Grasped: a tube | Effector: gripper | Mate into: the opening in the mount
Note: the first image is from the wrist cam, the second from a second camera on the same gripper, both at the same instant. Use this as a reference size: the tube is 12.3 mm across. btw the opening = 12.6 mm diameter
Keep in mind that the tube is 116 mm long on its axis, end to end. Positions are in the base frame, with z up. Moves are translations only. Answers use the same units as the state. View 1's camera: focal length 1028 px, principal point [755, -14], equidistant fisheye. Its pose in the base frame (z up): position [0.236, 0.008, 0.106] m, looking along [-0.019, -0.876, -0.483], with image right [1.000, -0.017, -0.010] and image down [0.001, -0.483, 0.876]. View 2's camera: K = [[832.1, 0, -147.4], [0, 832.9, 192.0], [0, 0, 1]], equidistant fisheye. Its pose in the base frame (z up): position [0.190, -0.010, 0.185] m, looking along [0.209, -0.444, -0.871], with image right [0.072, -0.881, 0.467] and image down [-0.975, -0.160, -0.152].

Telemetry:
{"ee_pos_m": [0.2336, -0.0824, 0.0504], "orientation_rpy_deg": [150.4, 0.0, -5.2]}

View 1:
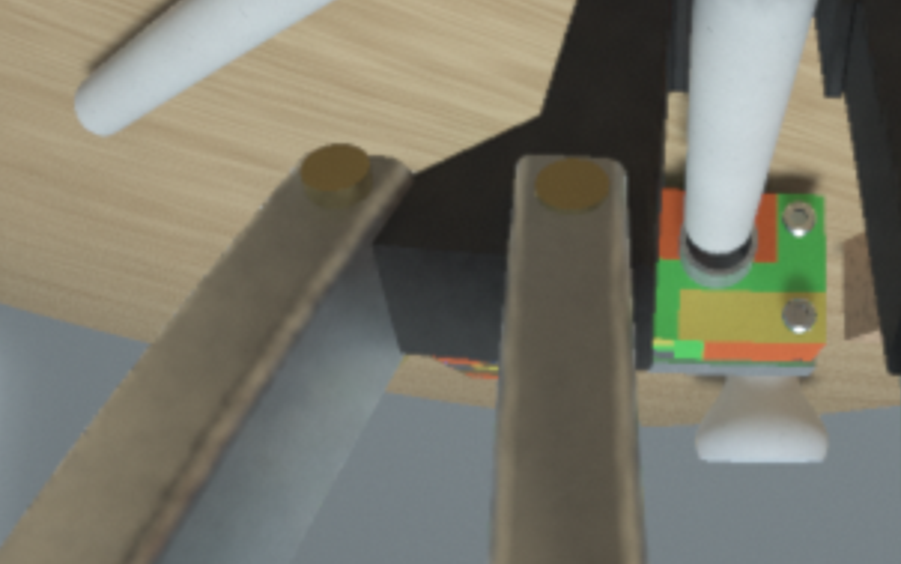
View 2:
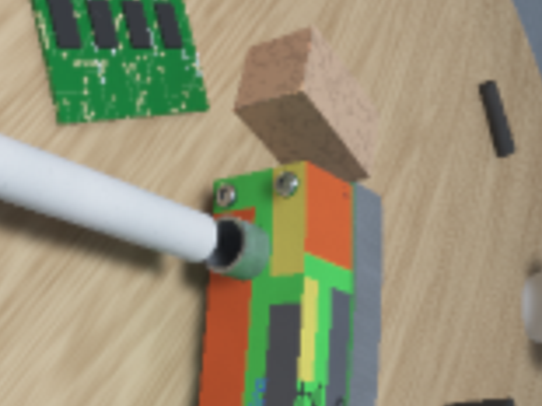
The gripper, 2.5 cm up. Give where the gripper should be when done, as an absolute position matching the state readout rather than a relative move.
[0.2336, -0.0824, 0.0754]
